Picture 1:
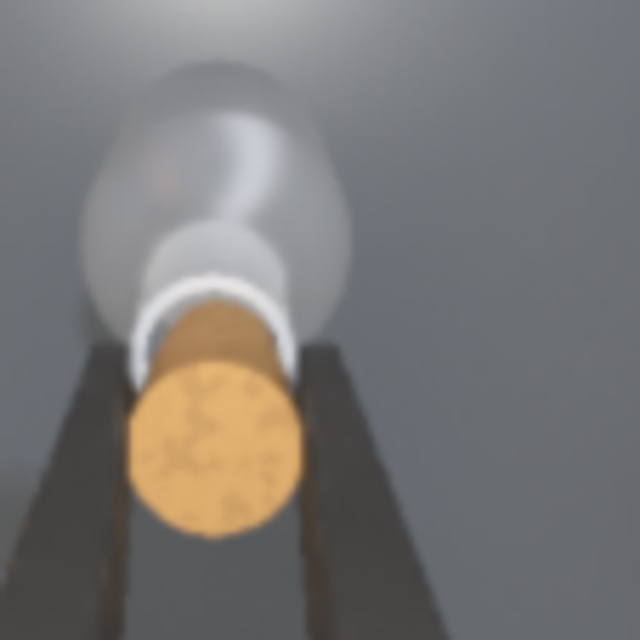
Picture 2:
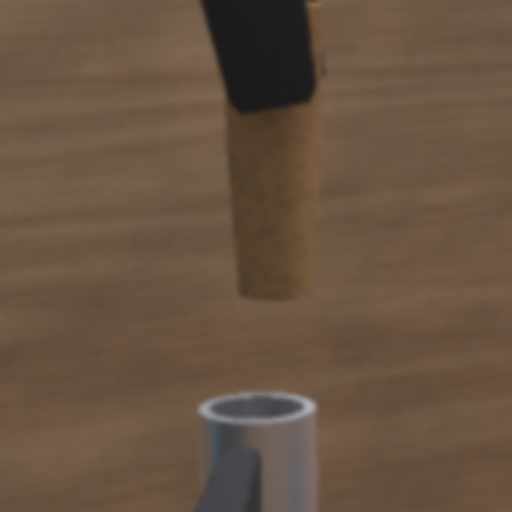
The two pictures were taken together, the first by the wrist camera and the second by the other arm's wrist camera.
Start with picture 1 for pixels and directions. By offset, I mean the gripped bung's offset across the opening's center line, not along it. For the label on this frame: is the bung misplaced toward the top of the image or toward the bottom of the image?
Top
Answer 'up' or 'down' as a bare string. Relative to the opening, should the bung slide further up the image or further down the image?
down
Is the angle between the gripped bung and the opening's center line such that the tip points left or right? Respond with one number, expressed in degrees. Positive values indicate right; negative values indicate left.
+0.3
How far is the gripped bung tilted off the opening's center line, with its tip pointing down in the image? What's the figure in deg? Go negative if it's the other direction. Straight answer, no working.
+0.6
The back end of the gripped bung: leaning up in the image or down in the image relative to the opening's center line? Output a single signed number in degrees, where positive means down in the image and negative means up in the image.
-0.6
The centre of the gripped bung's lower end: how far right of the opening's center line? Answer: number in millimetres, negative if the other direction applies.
+0.6
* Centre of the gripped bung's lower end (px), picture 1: [218, 355]
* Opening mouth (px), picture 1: [212, 356]
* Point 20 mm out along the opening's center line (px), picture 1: [211, 404]
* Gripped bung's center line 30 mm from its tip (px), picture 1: [215, 434]
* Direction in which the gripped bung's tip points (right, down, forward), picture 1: [0.01, -0.18, 0.98]
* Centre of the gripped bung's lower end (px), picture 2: [276, 293]
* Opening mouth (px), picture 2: [257, 407]
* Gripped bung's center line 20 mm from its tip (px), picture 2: [273, 128]
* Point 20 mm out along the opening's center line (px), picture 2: [252, 247]
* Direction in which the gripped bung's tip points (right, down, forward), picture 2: [0.00, 0.96, 0.27]
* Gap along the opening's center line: 14.4 mm
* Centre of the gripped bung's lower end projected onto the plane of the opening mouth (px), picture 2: [279, 408]
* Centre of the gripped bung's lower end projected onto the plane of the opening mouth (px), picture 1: [219, 324]
